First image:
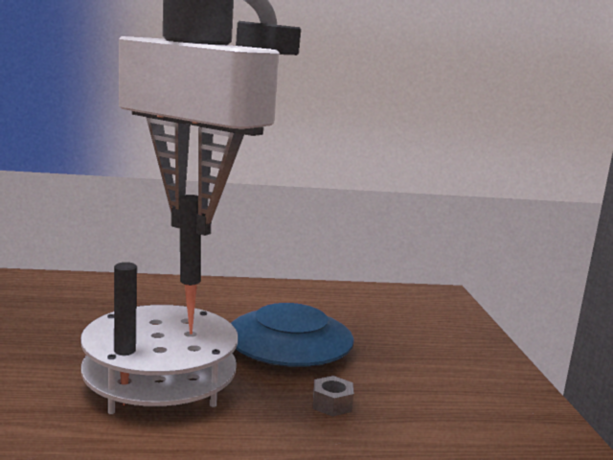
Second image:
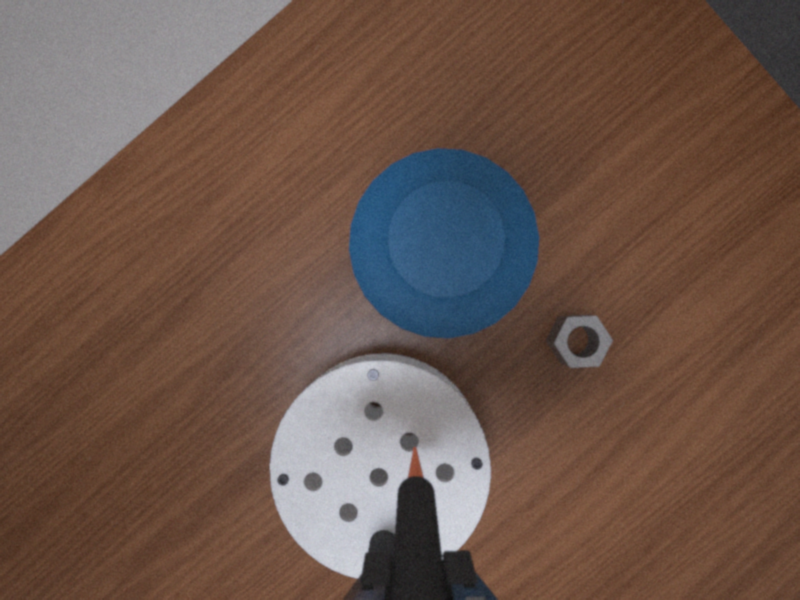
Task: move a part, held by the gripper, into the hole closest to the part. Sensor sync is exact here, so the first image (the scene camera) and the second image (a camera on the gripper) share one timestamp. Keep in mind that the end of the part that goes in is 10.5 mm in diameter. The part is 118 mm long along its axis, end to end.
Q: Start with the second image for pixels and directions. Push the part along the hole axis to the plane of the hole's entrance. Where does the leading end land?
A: (414, 447)
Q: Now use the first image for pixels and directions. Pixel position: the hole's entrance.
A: (190, 334)
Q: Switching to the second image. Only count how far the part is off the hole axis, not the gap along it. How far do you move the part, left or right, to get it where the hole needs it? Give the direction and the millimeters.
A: 3 mm left
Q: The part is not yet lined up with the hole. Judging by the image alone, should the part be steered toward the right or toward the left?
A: Toward the left
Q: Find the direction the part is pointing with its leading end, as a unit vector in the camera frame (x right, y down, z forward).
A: [0.03, -0.05, 1.00]
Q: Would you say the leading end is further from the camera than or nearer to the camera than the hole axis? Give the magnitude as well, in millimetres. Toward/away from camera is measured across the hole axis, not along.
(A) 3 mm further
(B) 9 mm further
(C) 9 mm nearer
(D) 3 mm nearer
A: A
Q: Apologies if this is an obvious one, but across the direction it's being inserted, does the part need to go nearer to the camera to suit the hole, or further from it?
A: nearer
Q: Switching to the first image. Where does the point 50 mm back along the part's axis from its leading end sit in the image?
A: (190, 277)
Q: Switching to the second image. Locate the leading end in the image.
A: (414, 448)
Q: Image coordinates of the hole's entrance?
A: (409, 442)
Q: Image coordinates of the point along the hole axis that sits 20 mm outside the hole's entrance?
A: (409, 455)
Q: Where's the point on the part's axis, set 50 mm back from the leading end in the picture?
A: (416, 497)
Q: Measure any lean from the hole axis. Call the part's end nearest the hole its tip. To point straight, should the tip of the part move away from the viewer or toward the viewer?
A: away
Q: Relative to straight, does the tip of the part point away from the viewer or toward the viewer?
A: toward
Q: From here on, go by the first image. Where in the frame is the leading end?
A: (191, 333)
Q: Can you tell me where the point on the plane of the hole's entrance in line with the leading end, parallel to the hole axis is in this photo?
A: (190, 336)
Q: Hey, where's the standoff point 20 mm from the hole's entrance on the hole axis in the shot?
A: (191, 311)
